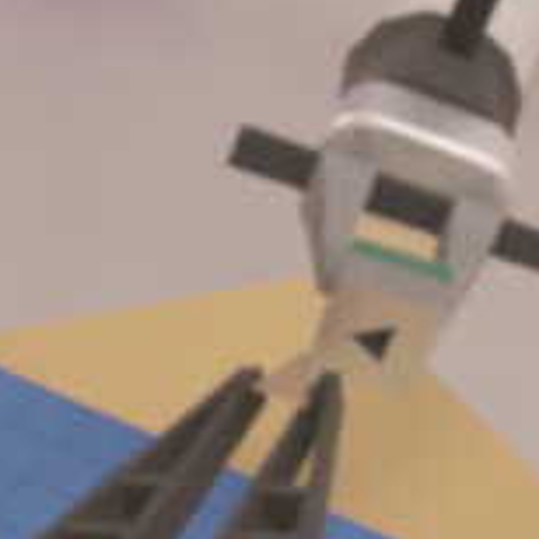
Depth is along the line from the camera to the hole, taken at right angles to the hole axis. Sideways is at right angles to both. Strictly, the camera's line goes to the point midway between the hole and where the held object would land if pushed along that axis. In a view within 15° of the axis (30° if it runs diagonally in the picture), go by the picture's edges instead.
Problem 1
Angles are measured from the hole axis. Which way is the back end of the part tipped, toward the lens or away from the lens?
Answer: Toward the lens
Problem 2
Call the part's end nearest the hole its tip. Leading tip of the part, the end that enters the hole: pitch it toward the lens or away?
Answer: Toward the lens
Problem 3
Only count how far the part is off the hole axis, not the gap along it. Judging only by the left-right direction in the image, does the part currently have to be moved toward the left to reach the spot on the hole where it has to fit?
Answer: No
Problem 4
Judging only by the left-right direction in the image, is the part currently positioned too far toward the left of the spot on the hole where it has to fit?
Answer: Yes
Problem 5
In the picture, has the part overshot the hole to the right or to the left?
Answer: It has overshot to the left.
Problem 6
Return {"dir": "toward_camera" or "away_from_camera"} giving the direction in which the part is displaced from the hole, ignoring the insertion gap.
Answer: {"dir": "away_from_camera"}
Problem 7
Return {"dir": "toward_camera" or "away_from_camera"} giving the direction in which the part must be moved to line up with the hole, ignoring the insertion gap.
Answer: {"dir": "toward_camera"}
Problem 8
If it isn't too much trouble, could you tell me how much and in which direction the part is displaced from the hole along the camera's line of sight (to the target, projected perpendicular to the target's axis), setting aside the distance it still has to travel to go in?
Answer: 6 mm away from the camera
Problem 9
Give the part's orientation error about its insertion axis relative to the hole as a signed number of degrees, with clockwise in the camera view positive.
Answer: -27°
